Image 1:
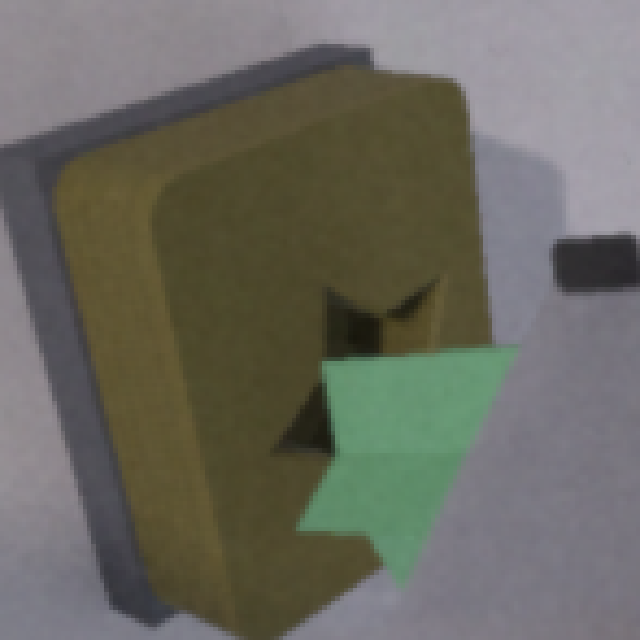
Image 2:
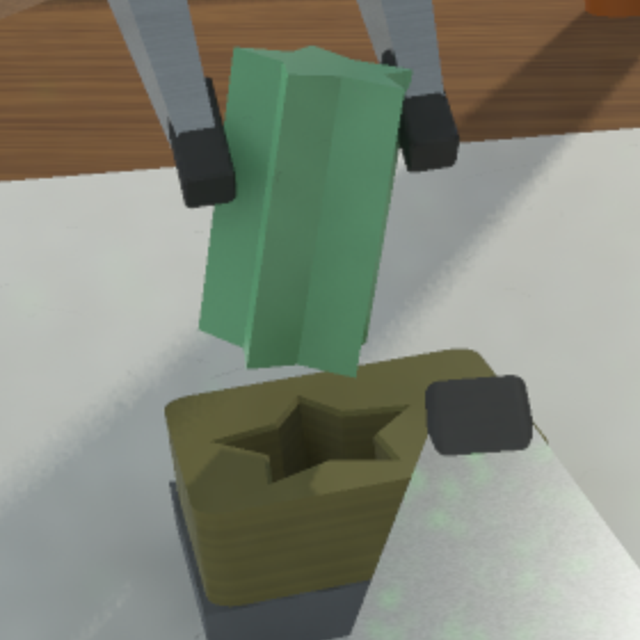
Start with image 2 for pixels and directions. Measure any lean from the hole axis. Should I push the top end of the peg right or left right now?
Left
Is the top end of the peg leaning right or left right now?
Right
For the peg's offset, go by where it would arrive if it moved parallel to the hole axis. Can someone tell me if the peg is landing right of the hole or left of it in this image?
It's landing left of it.
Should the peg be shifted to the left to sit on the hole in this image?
No
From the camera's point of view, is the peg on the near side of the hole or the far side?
The far side.
